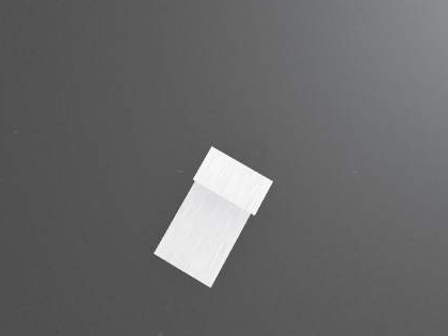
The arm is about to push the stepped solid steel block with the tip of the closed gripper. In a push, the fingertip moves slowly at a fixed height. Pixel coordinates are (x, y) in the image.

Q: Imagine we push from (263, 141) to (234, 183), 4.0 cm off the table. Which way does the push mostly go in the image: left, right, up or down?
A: down

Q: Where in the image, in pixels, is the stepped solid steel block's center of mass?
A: (220, 201)

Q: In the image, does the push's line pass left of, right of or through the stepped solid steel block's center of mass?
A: Through it

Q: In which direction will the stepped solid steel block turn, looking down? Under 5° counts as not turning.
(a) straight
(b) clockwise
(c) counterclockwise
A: a
